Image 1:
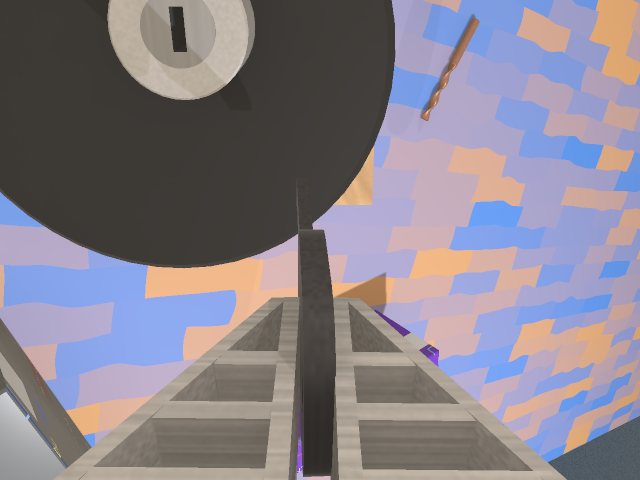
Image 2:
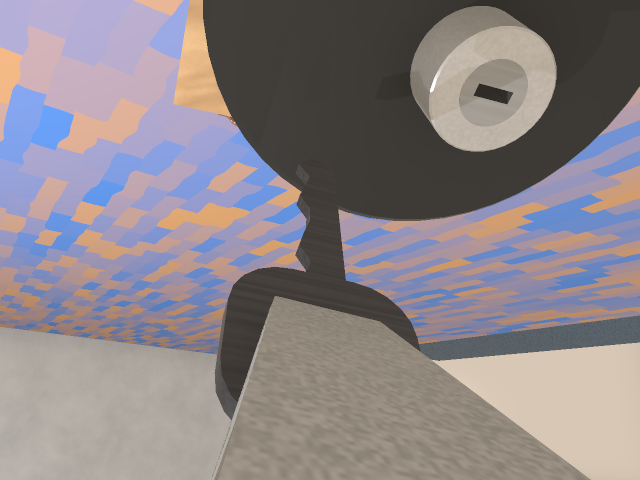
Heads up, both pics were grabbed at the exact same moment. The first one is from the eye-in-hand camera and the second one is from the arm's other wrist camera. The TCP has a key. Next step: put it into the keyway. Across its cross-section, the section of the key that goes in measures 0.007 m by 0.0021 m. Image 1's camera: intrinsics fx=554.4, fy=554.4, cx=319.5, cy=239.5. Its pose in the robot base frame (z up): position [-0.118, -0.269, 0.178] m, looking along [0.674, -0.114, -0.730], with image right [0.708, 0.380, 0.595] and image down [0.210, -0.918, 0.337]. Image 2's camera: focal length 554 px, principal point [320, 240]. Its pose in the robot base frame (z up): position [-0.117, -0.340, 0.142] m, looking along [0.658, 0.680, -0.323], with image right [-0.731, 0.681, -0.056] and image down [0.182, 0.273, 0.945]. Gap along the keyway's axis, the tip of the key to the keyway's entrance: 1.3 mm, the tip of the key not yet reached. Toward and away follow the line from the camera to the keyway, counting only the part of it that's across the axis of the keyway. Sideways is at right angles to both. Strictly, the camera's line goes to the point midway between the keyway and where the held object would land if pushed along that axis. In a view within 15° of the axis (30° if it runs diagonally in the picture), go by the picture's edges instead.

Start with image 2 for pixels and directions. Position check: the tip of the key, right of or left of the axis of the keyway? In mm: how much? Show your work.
Leading end at [314, 165], keyway at [493, 94]
Gap along the axis ≈ 1.3 mm
Pushed straight in, it lands at [313, 161]
Its miss has a component of 190.0 px left
Scale that way ≈ 5.47 px/mm
Offset = 190.0 / 5.47 = 34.7 mm
Answer: left, 34.7 mm
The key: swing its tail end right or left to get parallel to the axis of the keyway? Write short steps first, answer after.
Leading end at [314, 165]
30 mm back along its center line: [319, 269]
If it were straight, that would be at [340, 266]
The difference has a component of 18.8 px left
At about 6.66 px/mm, that's 18.8 / 6.66 = 2.8 mm
Its tail end leans asin(2.8 / 30) = 5° that way, so its leading end points right
Answer: right
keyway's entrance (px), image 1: [178, 29]
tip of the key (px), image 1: [301, 188]
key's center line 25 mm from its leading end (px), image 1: [306, 256]
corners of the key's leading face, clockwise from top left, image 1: [296, 183], [307, 182], [307, 192], [296, 193]
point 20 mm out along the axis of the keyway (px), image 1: [147, 40]
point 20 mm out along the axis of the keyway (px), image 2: [542, 144]
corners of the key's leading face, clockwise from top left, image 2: [310, 159], [321, 162], [317, 171], [307, 168]
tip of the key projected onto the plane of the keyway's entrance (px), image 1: [301, 185]
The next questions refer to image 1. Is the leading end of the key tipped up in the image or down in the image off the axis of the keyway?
up
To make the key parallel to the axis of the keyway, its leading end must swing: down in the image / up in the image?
down
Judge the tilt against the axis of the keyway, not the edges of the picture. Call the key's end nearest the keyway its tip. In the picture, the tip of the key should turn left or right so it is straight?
right
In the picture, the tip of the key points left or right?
left
